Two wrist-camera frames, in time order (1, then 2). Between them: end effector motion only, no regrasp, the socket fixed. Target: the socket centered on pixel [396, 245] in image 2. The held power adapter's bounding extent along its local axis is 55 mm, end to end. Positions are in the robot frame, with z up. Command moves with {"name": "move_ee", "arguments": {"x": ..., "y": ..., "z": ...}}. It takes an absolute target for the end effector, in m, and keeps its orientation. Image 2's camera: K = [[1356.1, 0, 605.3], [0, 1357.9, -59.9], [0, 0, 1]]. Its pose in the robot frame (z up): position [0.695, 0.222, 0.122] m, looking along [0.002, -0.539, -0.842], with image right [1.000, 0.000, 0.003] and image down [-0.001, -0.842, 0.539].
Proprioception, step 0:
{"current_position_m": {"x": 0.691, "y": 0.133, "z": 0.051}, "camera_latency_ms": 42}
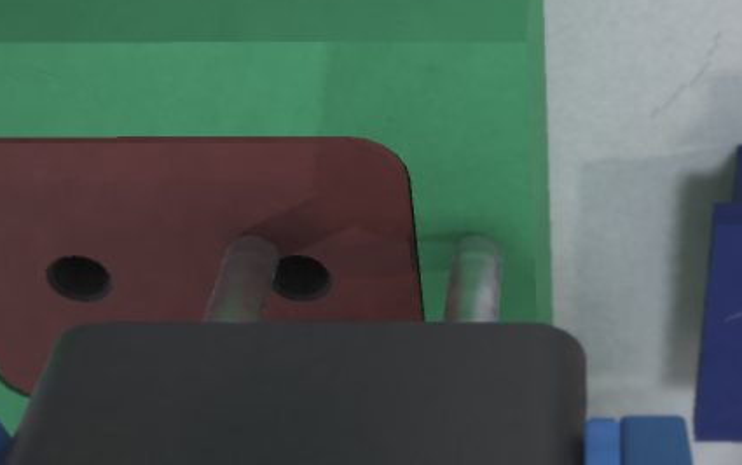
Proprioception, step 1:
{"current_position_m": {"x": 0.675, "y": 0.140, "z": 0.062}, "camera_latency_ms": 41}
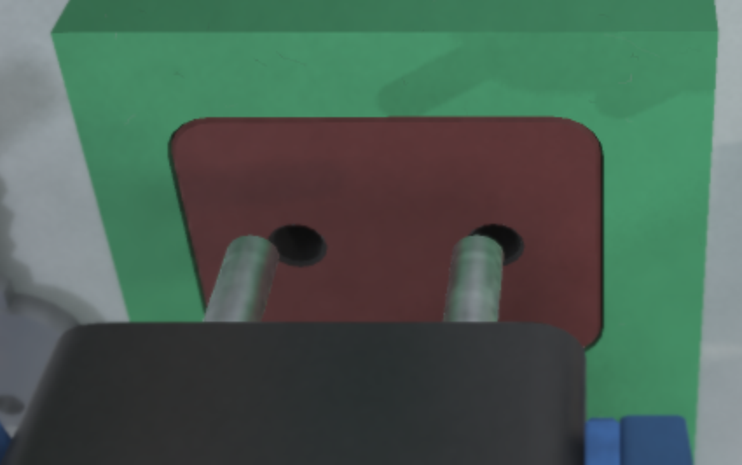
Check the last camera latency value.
41 ms
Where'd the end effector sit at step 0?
{"x": 0.691, "y": 0.133, "z": 0.051}
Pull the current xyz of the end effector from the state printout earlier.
{"x": 0.675, "y": 0.140, "z": 0.062}
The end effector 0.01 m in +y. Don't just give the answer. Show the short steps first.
Now at {"x": 0.675, "y": 0.140, "z": 0.062}
Move by {"x": 0.000, "y": 0.010, "z": 0.000}
x: 0.675 + 0.000 = 0.675
y: 0.140 + 0.010 = 0.150
z: 0.062 + 0.000 = 0.062
Answer: {"name": "move_ee", "arguments": {"x": 0.675, "y": 0.150, "z": 0.062}}
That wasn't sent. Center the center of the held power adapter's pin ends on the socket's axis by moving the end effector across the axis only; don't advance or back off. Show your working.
Now at {"x": 0.675, "y": 0.140, "z": 0.062}
Move by {"x": 0.000, "y": -0.011, "z": 0.000}
x: 0.675 + 0.000 = 0.675
y: 0.140 - 0.011 = 0.129
z: 0.062 + 0.000 = 0.062
Answer: {"name": "move_ee", "arguments": {"x": 0.675, "y": 0.129, "z": 0.062}}
